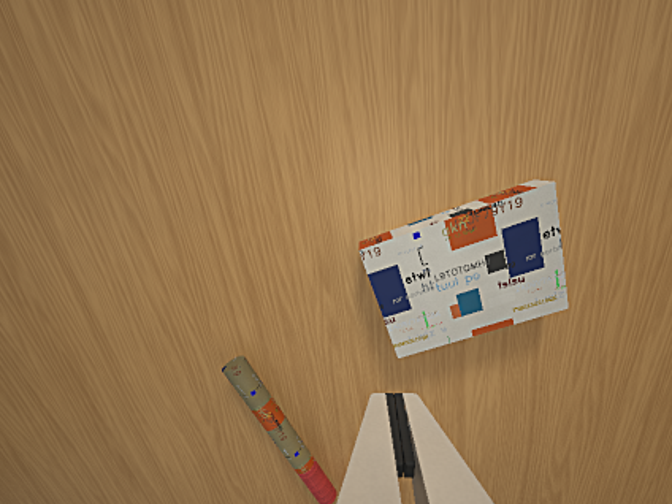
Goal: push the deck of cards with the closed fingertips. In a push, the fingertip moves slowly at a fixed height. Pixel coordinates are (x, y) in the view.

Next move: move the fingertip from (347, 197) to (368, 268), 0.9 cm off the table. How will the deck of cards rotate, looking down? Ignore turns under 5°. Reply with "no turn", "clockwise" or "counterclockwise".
counterclockwise
